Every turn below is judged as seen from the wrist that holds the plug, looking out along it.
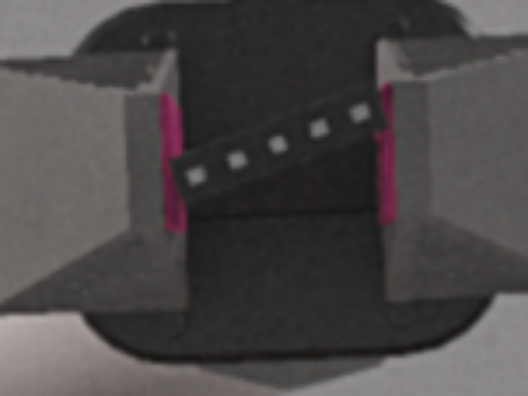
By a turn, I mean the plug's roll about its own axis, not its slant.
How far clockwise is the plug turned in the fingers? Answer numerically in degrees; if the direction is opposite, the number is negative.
18

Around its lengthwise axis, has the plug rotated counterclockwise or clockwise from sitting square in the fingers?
clockwise
